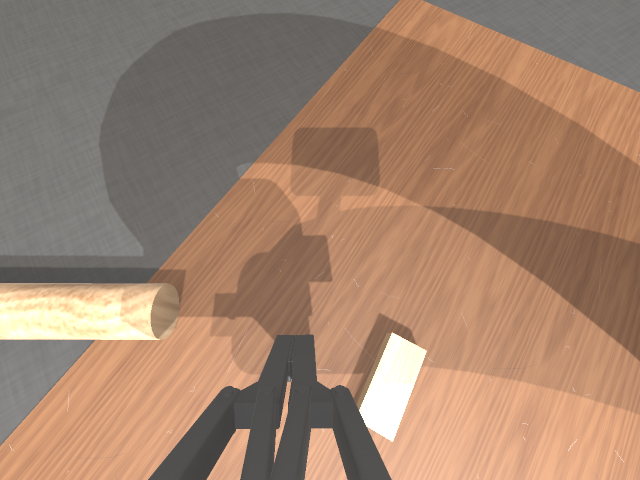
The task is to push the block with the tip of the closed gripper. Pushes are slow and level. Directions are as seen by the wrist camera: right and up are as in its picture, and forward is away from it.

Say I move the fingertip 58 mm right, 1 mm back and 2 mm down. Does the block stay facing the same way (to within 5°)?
No.
